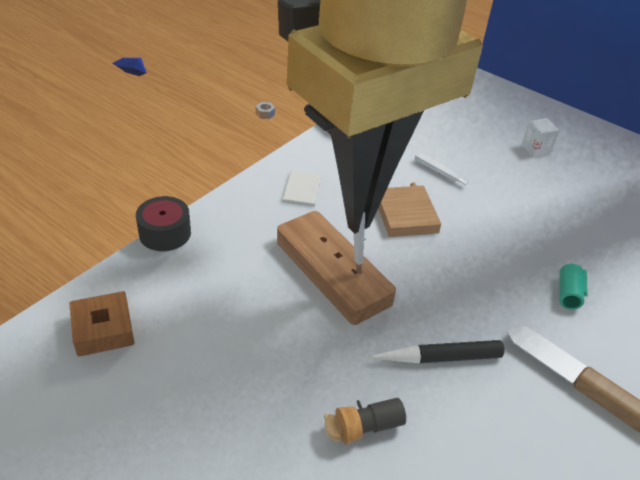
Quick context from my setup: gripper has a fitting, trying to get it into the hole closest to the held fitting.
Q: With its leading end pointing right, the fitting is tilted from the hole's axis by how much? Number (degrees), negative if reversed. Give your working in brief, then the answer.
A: Leading end at (358, 272)
30 mm back along its center line: (358, 238)
If it were straight, that would be at (363, 241)
The difference has a component of 4.9 px left
At about 1.49 px/mm, that's 4.9 / 1.49 = 3.3 mm
Its back end leans asin(3.3 / 30) = 6° that way, so its leading end points right
Final answer: 6
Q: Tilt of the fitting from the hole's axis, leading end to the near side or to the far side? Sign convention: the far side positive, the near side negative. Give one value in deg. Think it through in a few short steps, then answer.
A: Leading end at (358, 272)
30 mm back along its center line: (358, 238)
If it were straight, that would be at (363, 241)
The difference has a component of 2.2 px to the far side
At about 1.01 px/mm, that's 2.2 / 1.01 = 2.2 mm
Its back end leans asin(2.2 / 30) = 4° that way, so its leading end points to the near side
Final answer: -4
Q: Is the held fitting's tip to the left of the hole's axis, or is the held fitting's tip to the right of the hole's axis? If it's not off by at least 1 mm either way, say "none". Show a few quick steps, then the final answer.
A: Leading end at (358, 272), hole at (354, 271)
Gap along the axis ≈ 1.8 mm
Pushed straight in, it lands at (358, 274)
Its miss has a component of 4.7 px right
Scale that way ≈ 1.42 px/mm
Offset = 4.7 / 1.42 = 3.3 mm
Final answer: right
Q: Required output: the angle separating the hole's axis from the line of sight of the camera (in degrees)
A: 45
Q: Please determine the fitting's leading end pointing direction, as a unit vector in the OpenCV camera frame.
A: [0.04, 0.79, 0.62]
